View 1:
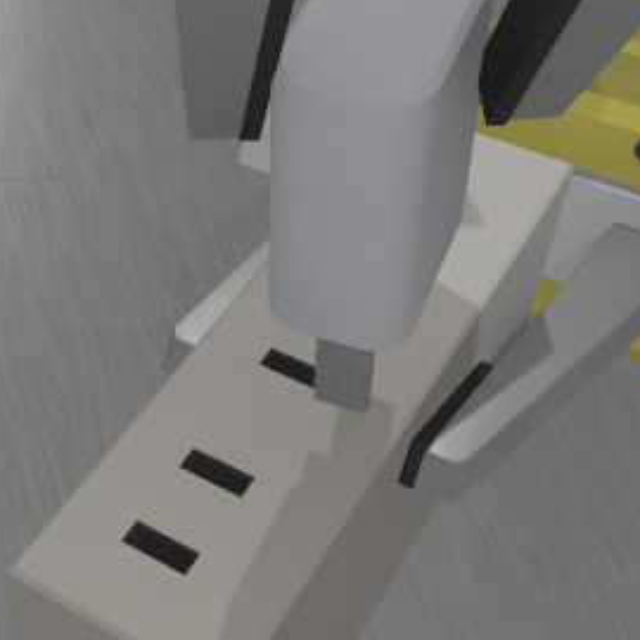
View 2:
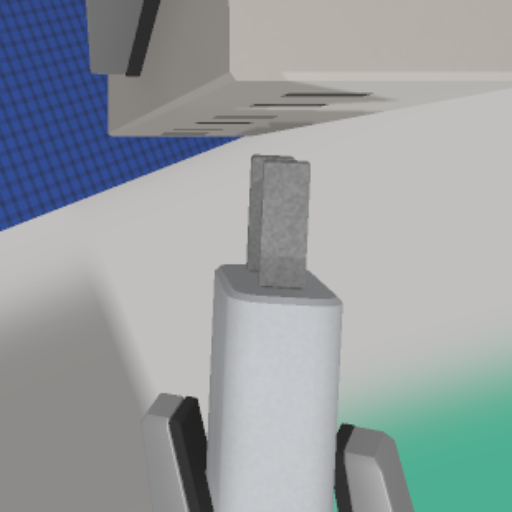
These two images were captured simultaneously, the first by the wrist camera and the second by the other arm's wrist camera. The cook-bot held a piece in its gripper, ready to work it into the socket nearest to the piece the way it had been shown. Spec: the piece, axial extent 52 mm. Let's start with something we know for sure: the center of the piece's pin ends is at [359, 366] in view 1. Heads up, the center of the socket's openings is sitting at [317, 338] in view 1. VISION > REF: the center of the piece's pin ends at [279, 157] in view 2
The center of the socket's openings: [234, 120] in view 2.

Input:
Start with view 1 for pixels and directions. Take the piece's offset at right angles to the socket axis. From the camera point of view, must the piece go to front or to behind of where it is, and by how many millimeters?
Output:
To behind, 8.6 mm

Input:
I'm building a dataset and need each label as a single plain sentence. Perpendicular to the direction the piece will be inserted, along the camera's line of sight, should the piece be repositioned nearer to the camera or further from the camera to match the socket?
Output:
It should be repositioned further from the camera.

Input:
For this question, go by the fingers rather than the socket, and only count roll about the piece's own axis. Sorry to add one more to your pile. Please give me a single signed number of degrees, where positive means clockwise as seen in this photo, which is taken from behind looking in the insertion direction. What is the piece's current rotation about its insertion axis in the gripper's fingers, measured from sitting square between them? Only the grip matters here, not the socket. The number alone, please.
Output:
30.0

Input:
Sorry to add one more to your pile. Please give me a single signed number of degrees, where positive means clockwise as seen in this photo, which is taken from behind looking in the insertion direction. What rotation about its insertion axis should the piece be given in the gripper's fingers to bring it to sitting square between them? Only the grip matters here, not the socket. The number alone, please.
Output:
-30.0

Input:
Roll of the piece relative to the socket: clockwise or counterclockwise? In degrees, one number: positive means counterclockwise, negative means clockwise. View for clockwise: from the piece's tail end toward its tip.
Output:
6.6

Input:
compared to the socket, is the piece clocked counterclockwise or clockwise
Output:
counterclockwise

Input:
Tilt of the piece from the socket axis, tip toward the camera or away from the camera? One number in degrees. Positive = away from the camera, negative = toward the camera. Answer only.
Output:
3.9

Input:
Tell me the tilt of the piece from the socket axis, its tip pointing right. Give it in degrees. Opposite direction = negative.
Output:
3.5

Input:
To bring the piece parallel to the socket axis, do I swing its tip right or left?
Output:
Left
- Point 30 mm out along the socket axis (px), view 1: [343, 153]
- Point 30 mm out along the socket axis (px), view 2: [236, 335]
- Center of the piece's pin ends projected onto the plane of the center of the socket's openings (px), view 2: [279, 122]
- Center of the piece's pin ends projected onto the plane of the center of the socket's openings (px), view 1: [354, 394]
